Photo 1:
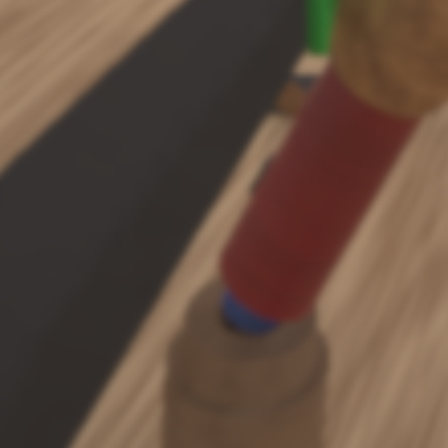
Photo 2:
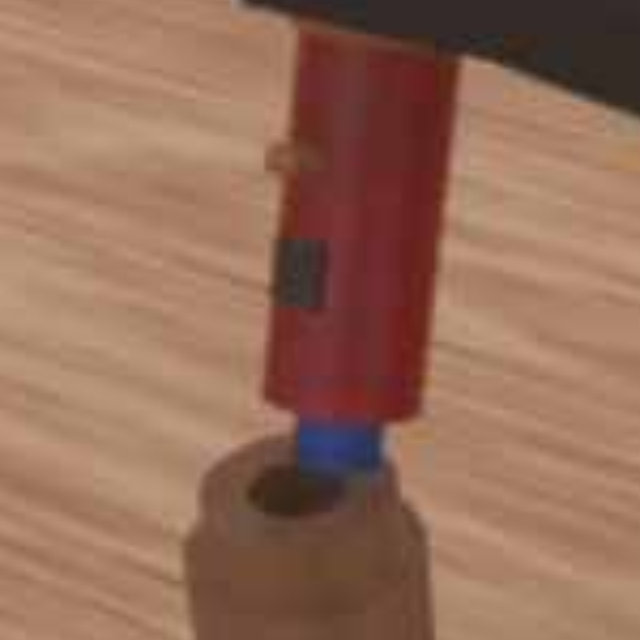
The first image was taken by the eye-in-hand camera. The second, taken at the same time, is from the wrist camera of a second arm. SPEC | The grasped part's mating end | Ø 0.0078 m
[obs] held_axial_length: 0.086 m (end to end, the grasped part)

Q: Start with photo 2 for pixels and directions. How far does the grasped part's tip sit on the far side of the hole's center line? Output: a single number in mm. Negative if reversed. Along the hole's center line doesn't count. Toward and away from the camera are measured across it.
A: -2

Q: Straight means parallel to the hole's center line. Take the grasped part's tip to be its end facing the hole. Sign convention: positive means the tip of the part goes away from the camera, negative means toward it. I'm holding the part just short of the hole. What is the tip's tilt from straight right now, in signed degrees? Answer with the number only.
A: -20

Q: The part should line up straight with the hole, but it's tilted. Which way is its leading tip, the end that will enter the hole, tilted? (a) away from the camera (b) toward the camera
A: b

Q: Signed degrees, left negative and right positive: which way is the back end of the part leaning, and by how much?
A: +12°

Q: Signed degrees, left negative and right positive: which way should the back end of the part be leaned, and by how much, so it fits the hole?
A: -12°
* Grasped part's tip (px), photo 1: (249,309)
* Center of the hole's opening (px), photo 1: (251,313)
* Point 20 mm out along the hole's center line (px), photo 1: (261,171)
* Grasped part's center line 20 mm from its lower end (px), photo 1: (321,183)
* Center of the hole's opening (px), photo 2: (298,488)
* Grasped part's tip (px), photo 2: (335,462)
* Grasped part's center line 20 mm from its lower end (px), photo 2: (360,232)
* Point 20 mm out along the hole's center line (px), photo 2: (276,291)
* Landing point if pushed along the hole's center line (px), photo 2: (339,495)
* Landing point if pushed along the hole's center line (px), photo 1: (247,333)

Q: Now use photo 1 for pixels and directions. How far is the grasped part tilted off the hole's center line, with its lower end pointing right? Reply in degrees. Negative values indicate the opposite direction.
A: -23

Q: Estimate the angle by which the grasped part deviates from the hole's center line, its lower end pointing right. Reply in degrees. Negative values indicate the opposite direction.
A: -23
